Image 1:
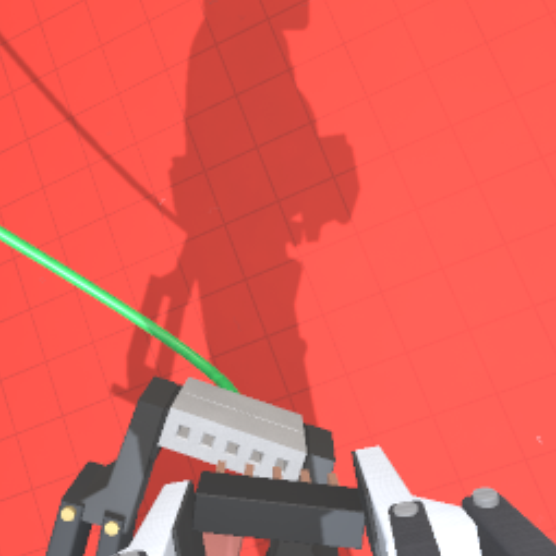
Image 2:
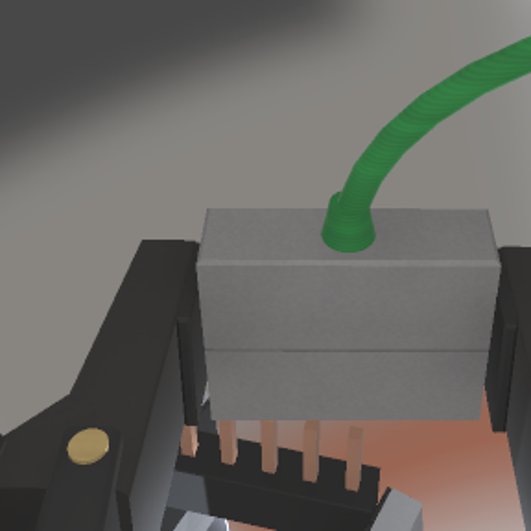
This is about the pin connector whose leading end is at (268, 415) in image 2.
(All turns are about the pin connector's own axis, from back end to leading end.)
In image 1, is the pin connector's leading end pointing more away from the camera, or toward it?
Away
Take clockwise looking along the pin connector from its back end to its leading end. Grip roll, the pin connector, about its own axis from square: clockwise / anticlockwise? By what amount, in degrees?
Clockwise, 17.1 degrees
